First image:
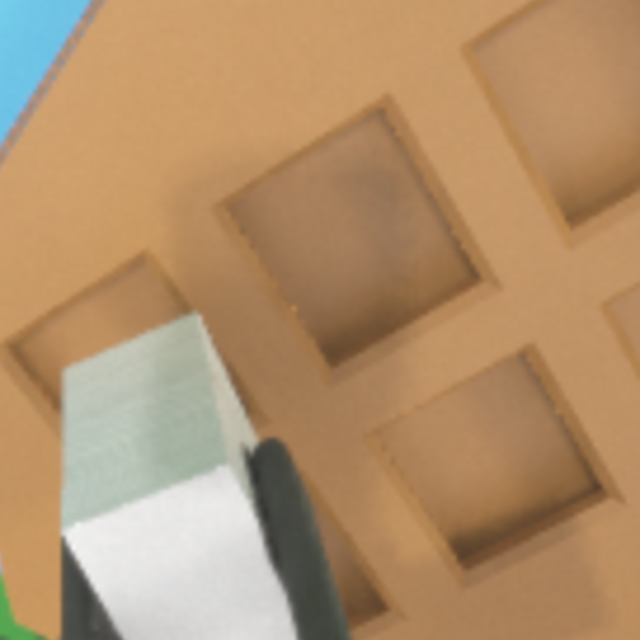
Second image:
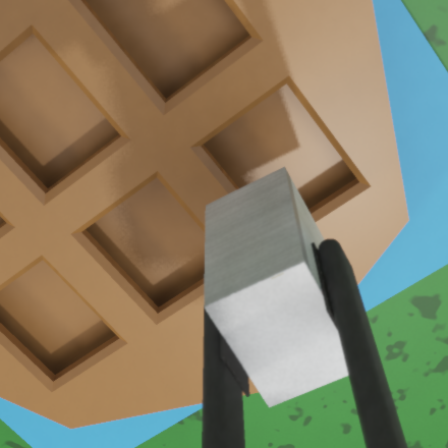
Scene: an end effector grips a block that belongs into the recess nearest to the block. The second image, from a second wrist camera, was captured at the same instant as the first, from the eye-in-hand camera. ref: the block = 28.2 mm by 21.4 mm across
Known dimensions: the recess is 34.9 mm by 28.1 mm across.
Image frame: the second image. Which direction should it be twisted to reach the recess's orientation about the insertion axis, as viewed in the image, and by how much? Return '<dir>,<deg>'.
counterclockwise,8.8
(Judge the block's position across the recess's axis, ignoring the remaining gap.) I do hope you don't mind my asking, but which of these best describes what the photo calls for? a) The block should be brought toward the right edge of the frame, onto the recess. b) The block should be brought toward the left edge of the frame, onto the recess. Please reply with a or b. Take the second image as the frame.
a
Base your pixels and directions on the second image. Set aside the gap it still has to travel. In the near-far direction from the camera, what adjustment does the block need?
Move it nearer the camera.
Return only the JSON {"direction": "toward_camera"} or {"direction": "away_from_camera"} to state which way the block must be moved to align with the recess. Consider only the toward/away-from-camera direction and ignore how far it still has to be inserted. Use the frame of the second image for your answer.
{"direction": "toward_camera"}
